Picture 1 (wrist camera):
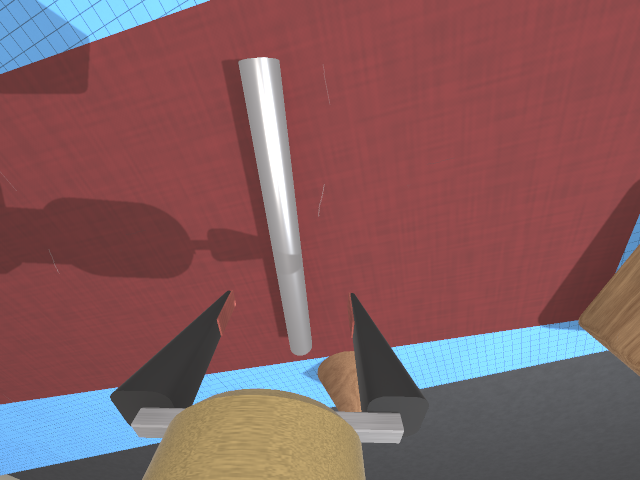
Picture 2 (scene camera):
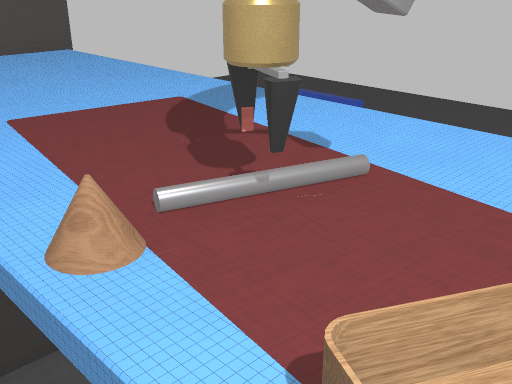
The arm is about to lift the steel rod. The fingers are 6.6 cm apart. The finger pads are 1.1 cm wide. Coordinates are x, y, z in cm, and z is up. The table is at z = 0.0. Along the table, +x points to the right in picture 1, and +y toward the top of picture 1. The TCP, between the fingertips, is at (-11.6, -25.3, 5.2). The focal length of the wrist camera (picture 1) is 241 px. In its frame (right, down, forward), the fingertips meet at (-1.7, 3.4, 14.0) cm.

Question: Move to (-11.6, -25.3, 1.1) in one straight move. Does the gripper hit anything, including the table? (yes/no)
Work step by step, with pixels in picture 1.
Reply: Path of the gripper's tip: (291, 298) to (297, 259)
Height above the table: 5.2 cm to 1.1 cm
Nothing is in the way.
Answer: no
